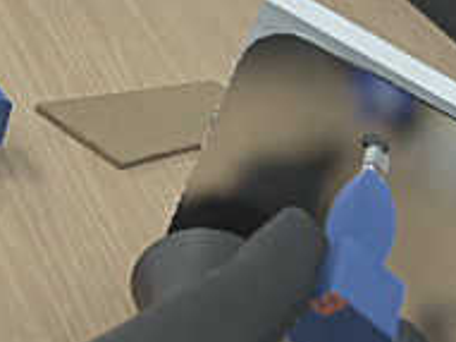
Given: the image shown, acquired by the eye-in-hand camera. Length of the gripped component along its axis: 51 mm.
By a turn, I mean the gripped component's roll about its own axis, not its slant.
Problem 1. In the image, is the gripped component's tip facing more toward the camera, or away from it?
Away
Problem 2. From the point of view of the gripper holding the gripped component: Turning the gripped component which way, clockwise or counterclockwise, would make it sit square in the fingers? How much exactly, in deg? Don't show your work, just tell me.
Counterclockwise, 1°
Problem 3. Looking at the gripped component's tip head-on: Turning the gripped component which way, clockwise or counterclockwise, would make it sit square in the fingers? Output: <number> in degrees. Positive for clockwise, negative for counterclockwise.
1
